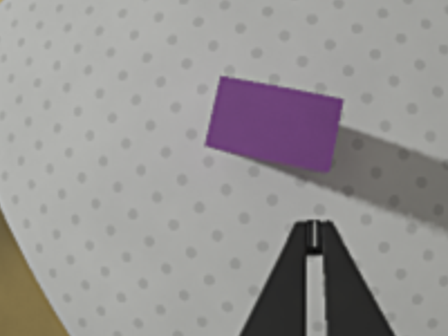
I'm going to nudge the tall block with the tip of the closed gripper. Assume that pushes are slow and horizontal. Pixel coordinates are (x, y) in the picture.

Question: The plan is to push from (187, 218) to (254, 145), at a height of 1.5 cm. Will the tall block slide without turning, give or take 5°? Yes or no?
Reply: No
